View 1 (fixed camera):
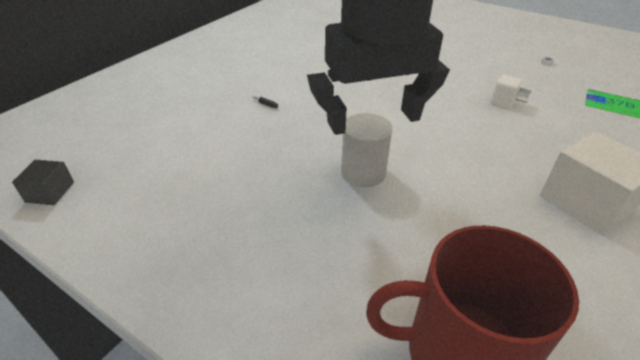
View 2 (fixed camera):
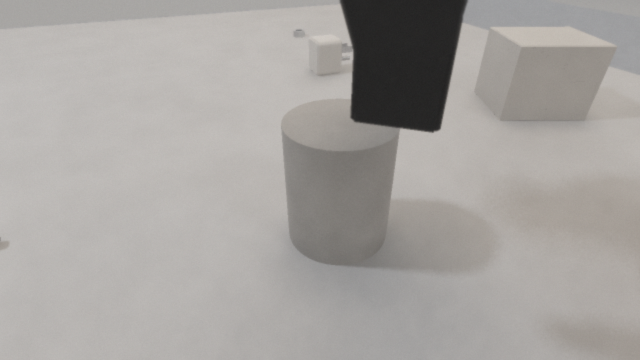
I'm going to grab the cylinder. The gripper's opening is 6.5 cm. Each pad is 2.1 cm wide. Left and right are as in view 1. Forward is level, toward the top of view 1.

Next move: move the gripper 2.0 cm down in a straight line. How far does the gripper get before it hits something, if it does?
All the way
